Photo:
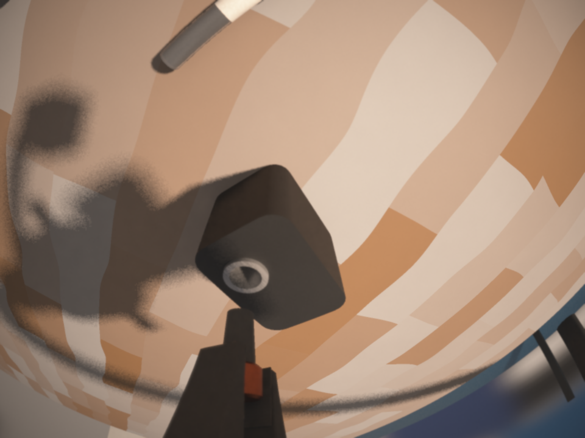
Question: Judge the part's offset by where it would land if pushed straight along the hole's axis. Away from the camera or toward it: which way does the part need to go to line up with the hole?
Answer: toward
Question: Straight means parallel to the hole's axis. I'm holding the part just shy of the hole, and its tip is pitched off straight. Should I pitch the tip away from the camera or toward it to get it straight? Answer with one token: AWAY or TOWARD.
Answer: AWAY
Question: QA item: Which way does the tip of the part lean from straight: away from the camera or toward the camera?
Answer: The tip leans 11° toward the camera.
